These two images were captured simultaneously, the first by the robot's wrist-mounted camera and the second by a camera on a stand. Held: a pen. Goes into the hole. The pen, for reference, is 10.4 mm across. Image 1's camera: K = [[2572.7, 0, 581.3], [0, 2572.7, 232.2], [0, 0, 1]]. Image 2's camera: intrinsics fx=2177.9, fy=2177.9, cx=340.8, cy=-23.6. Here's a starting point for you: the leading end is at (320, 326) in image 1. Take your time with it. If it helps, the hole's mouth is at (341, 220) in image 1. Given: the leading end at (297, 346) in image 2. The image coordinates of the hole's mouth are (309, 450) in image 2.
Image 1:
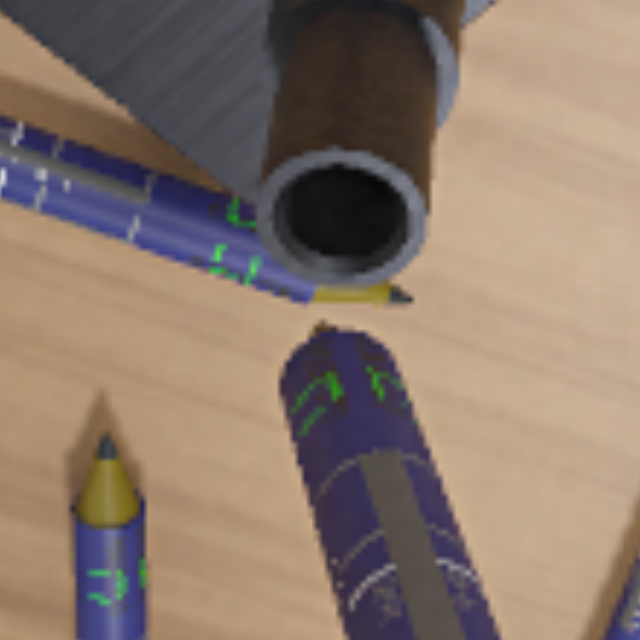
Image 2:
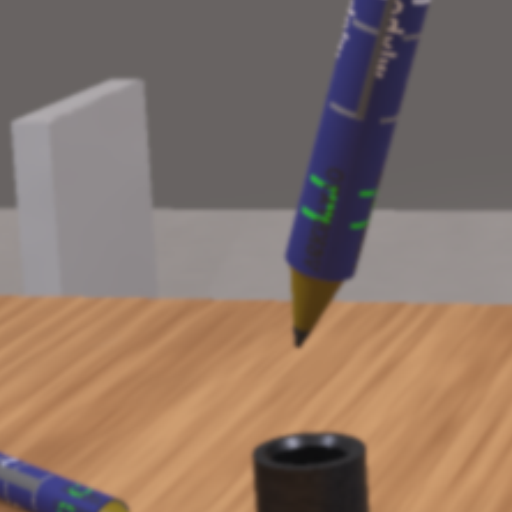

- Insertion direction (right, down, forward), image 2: [0.06, 0.99, 0.11]

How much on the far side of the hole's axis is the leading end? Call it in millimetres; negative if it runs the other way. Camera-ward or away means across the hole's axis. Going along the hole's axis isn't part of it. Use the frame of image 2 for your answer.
+1

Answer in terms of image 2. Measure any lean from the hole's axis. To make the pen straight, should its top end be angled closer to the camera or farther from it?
It should be angled farther from the camera.

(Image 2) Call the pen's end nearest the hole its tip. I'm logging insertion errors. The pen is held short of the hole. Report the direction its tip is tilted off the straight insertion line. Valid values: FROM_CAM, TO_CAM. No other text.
FROM_CAM
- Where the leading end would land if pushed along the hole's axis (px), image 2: (304, 449)

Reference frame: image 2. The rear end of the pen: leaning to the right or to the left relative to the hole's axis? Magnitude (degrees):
17° right
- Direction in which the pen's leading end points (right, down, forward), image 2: [-0.24, 0.93, 0.27]
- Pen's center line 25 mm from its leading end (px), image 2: (340, 189)
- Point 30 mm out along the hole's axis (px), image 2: (296, 246)
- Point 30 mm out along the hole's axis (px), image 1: (315, 429)
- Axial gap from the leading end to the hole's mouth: 15 mm
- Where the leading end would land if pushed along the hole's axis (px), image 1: (333, 225)
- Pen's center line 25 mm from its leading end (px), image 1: (358, 442)
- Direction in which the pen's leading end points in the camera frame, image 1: [-0.22, -0.35, 0.91]
